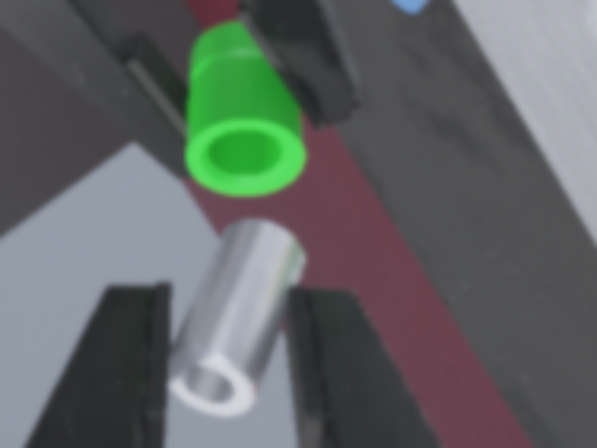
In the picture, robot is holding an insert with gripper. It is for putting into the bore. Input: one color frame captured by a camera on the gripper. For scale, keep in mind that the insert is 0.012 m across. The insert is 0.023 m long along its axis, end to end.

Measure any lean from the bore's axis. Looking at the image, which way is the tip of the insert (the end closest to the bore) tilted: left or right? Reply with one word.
right
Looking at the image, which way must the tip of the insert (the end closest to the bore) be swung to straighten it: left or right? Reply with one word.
left
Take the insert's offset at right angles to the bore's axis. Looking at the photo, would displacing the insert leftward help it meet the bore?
Yes
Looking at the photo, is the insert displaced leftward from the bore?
No
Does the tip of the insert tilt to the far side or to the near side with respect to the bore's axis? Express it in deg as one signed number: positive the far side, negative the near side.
9
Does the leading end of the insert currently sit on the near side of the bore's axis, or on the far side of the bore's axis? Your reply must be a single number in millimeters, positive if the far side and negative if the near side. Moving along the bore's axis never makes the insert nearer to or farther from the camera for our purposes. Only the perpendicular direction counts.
-9.6
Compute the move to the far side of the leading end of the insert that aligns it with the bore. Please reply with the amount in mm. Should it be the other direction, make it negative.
9.6
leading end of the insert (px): (262,251)
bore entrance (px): (245,158)
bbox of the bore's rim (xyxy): [207, 133, 283, 182]
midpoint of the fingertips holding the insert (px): (229,308)
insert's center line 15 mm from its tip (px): (228,334)
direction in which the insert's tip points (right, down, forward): [0.33, -0.56, 0.76]
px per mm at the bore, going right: 6.2
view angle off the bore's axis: 51 degrees
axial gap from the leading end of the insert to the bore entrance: 24.6 mm
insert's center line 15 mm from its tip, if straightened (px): (265,349)
